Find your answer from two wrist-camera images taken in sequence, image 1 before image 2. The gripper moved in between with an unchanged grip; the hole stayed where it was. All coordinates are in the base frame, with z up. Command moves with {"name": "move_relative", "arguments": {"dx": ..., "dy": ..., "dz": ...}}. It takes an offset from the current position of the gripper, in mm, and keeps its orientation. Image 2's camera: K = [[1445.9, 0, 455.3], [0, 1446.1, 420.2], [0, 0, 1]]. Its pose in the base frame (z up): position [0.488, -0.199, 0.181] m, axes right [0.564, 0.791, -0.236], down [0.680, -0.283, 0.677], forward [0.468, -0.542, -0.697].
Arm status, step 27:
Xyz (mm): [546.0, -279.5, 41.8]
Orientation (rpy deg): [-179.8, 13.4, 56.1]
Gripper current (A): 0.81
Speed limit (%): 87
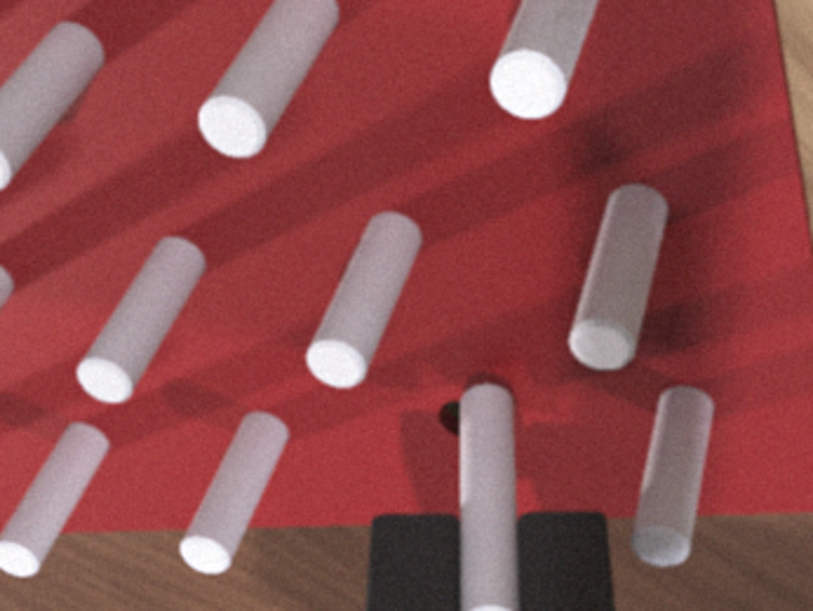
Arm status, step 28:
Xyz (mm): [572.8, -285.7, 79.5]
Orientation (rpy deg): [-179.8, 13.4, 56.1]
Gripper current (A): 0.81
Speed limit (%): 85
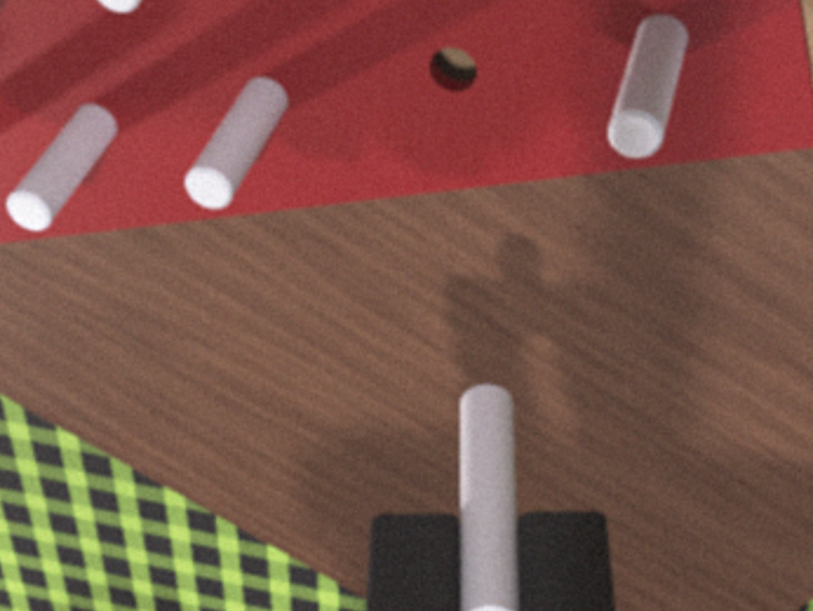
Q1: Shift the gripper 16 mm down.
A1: {"name": "move_relative", "arguments": {"dx": 0.0, "dy": 0.0, "dz": -16.0}}
